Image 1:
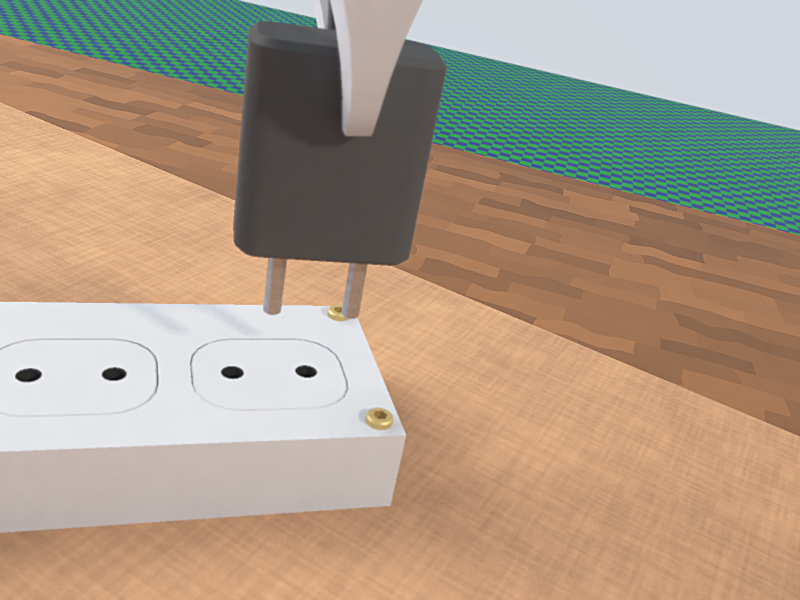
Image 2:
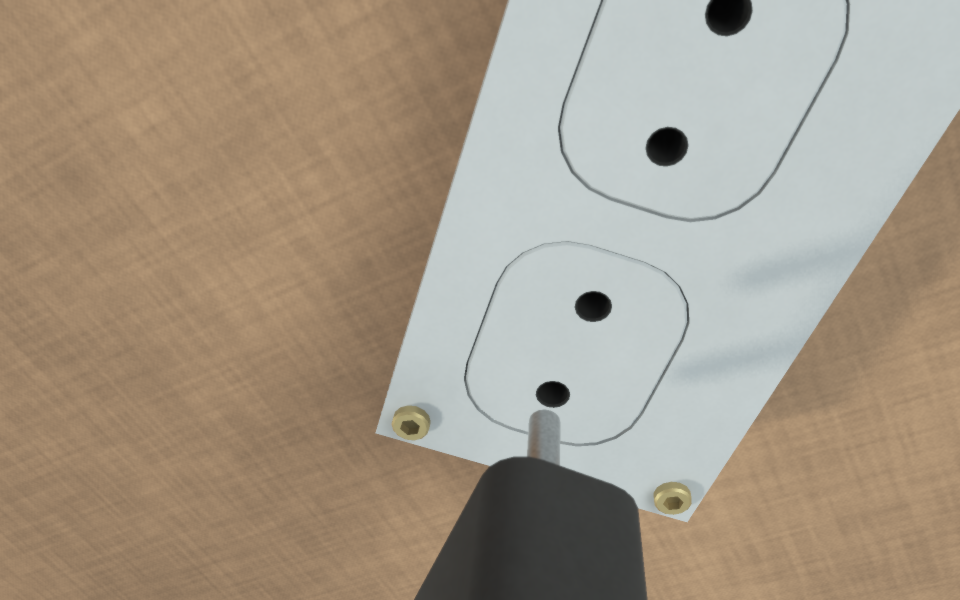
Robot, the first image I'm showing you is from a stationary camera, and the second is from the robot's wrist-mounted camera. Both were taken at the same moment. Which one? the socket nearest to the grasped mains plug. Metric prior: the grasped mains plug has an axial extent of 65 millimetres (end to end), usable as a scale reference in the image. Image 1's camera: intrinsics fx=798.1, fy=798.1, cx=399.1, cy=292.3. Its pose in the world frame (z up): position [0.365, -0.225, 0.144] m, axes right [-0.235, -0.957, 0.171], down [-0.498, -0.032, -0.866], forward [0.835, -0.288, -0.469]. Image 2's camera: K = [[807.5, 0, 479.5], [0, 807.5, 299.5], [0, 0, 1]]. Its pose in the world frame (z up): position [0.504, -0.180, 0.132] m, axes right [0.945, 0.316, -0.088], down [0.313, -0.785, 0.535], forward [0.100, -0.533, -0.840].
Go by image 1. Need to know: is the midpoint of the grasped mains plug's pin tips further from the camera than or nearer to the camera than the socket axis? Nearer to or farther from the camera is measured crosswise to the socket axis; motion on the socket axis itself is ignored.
nearer
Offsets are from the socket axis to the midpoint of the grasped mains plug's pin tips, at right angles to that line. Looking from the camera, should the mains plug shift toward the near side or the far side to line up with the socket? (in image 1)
Far side
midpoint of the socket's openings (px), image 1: (269, 371)
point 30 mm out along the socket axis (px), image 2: (574, 484)
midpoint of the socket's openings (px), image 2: (572, 352)
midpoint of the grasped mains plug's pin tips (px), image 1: (311, 313)
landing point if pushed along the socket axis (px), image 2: (524, 375)
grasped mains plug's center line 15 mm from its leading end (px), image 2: (513, 544)
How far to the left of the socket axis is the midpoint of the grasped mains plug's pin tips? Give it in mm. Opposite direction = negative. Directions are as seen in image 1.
-8.4
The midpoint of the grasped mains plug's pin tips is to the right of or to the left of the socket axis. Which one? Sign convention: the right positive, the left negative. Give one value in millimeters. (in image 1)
8.4
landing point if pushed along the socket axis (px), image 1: (301, 384)
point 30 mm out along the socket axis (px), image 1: (281, 269)
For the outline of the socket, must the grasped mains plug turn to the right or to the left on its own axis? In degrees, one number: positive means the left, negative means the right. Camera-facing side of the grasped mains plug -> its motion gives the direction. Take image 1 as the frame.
-4
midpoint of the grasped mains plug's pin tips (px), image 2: (518, 464)
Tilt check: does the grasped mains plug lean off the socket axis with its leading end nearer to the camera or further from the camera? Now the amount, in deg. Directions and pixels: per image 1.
0°
